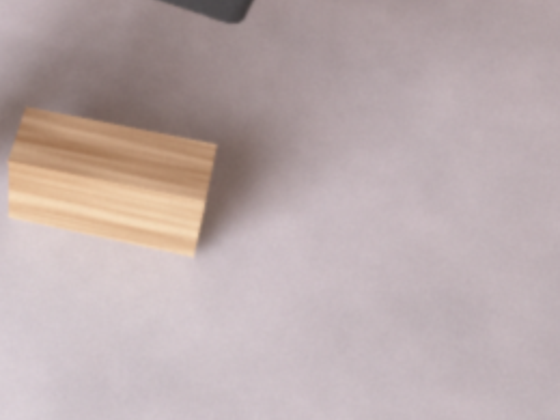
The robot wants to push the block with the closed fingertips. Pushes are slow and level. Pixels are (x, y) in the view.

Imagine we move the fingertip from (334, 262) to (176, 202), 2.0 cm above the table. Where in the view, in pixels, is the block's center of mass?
(109, 182)

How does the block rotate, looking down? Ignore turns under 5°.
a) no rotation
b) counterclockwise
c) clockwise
a
